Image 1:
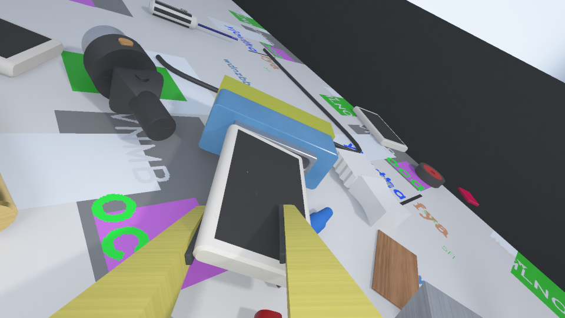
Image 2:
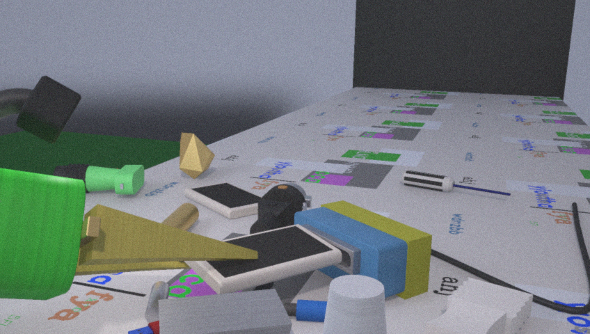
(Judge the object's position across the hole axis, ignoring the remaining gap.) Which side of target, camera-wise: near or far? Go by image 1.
Near.
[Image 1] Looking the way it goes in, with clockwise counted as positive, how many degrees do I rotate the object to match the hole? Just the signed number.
-4.8
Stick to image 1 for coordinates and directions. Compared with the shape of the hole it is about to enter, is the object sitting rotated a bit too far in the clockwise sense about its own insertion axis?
Yes
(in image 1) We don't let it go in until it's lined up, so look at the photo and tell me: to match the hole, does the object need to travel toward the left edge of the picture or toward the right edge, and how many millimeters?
Toward the right edge, 4.3 mm
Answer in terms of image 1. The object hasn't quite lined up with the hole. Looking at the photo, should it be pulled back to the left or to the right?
It should be pulled back to the right.
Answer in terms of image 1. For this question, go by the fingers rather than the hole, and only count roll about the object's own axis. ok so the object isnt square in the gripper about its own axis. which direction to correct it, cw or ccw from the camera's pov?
ccw
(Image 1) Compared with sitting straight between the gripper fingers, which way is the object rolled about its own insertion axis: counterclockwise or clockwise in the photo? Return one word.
clockwise
